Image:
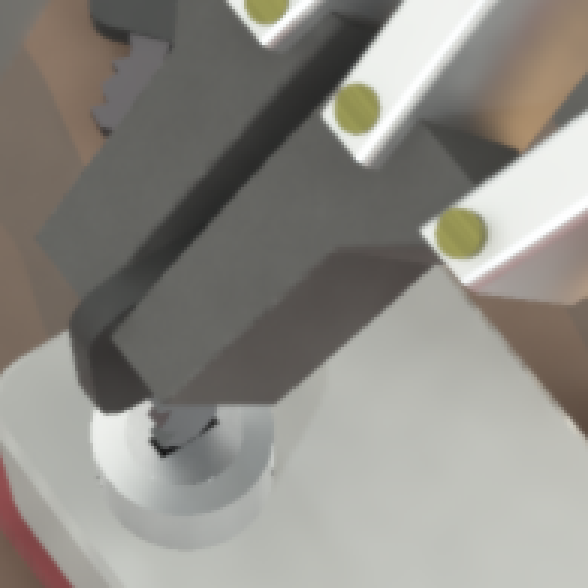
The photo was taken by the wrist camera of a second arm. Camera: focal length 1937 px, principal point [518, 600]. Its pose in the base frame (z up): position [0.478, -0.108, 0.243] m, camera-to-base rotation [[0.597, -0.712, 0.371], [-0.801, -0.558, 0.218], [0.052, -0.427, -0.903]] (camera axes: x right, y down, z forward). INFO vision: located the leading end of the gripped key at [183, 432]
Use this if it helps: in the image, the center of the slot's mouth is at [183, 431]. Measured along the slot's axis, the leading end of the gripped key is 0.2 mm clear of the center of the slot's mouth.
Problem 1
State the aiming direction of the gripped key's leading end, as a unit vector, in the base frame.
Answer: [0.03, 0.13, -0.99]
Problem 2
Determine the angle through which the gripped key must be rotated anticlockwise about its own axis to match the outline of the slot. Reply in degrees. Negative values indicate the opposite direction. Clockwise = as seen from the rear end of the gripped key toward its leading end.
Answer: 0
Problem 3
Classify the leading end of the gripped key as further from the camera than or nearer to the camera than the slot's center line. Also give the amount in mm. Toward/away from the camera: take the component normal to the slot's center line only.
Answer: 0 mm
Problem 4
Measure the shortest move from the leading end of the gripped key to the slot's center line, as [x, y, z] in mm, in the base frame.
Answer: [0.2, 0.1, 0.0]
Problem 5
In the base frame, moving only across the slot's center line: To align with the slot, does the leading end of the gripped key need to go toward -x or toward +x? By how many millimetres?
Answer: 0 mm
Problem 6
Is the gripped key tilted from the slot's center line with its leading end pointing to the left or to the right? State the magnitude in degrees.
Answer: 0°
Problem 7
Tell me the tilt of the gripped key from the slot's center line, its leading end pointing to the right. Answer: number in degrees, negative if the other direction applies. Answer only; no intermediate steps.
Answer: 0
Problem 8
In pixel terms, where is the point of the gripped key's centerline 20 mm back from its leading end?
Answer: [178, 356]
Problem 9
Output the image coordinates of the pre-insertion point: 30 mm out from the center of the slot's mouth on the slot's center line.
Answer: [175, 311]
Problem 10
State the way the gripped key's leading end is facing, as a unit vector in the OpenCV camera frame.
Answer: [-0.13, 0.33, 0.94]
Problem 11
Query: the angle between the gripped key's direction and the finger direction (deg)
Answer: 51
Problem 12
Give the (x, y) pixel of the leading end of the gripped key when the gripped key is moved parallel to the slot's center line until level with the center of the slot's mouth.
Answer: [183, 433]
